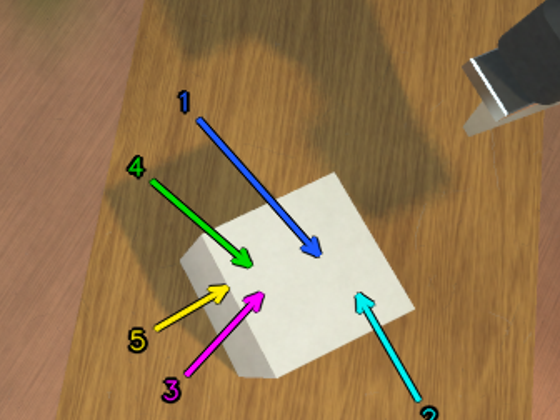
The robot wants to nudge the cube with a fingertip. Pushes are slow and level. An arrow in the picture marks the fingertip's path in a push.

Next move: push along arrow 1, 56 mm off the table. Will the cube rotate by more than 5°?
Yes
